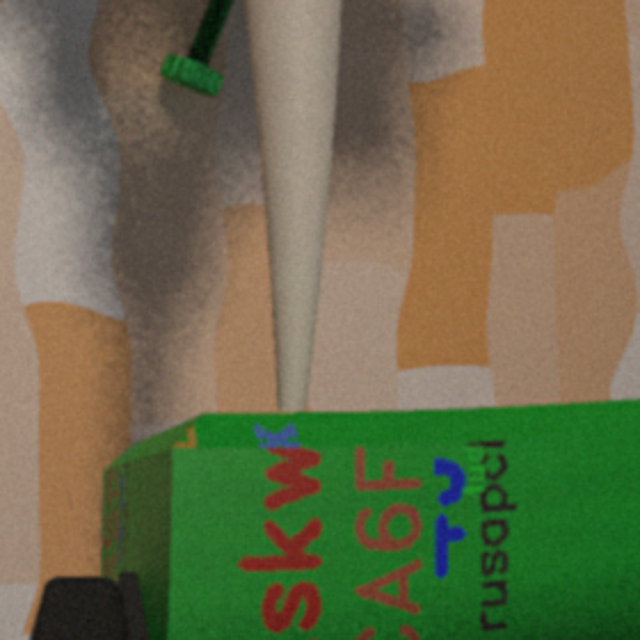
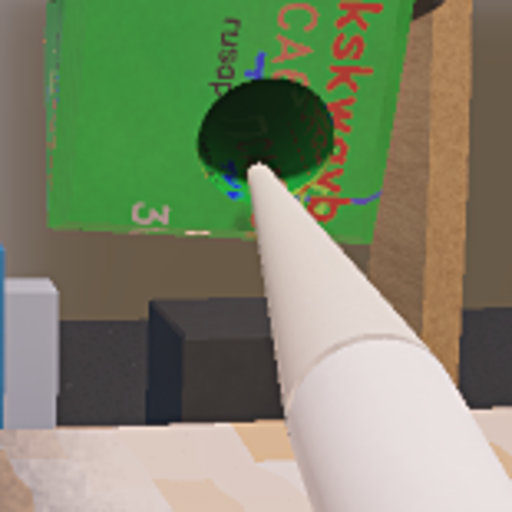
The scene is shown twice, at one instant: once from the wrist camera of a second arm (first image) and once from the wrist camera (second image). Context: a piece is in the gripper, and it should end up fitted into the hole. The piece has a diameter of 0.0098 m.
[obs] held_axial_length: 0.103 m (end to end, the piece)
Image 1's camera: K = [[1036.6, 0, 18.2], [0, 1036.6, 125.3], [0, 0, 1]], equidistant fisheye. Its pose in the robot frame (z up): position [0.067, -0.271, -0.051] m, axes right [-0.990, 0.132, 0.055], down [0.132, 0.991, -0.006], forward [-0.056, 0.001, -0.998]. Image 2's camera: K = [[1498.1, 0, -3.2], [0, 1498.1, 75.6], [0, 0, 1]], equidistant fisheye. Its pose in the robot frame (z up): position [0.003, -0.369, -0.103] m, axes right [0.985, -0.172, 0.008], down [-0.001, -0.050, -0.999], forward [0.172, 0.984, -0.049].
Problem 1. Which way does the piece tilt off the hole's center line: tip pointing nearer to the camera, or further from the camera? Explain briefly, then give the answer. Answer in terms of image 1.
Tip at (291, 410)
20 mm back along its center line: (295, 126)
If it were straight, that would be at (283, 137)
The difference has a component of 14.2 px nearer to the camera
At about 4.78 px/mm, that's 14.2 / 4.78 = 3.0 mm
Its back end leans asin(3.0 / 20) = 9° that way, so its tip points further from the camera
Final answer: further

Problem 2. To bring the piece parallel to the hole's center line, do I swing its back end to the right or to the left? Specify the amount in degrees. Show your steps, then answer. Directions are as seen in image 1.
Tip at (291, 410)
20 mm back along its center line: (295, 126)
If it were straight, that would be at (283, 137)
The difference has a component of 13.1 px to the right
At about 13.62 px/mm, that's 13.1 / 13.62 = 1.0 mm
Its back end leans asin(1.0 / 20) = 3° that way, so its tip points to the left
Final answer: left, 3 deg

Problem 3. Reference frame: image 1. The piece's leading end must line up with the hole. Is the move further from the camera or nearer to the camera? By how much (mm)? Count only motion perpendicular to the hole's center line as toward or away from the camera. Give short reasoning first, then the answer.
Image 1: tip at (291, 410), hole at (290, 438)
Image 2: tip at (258, 175), hole at (266, 142)
Let g be the gap along the axis, d the offset away from image 1's camera, and s the offset to the right in image 1
s ≈ 0.1 mm
In image 1 it looks 2.0 mm out along the axis: 1.0 g - 0.06 d = 2.0
In image 2 it looks 2.5 mm out along the axis: 0.45 g + 0.69 d - 0.57 s = 2.5
Solving: g = 2.1 mm, d = 2.3 mm
Final answer: nearer, 2.3 mm
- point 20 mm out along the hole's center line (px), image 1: (282, 155)
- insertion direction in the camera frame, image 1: [-0.04, 0.93, -0.35]
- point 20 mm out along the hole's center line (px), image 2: (304, 258)
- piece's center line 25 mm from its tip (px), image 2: (310, 285)
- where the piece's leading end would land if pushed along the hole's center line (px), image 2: (255, 164)
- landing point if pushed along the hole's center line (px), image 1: (291, 440)
